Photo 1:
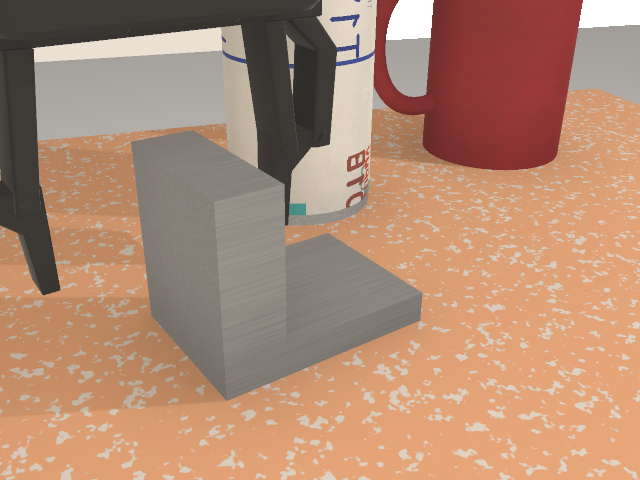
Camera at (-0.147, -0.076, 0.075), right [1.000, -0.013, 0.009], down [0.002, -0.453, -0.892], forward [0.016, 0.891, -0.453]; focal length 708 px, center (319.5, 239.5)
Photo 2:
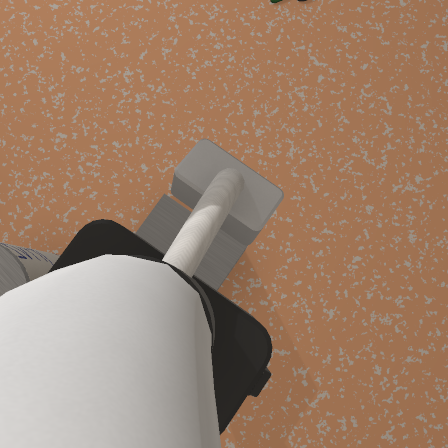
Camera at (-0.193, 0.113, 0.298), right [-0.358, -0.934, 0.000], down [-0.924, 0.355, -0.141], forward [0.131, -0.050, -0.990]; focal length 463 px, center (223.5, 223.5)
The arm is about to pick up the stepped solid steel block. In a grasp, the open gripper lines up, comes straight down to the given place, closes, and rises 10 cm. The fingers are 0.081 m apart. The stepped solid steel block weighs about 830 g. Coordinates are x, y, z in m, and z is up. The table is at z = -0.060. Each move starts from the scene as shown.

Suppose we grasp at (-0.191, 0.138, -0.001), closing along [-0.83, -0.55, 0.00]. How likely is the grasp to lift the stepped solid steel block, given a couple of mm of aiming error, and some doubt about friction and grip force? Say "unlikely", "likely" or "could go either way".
could go either way

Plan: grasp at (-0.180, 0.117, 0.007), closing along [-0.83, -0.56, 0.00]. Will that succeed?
No

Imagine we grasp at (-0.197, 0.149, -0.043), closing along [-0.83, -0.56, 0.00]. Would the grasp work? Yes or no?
No

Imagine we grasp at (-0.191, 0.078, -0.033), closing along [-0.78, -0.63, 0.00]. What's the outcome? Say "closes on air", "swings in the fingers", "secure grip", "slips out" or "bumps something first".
bumps something first
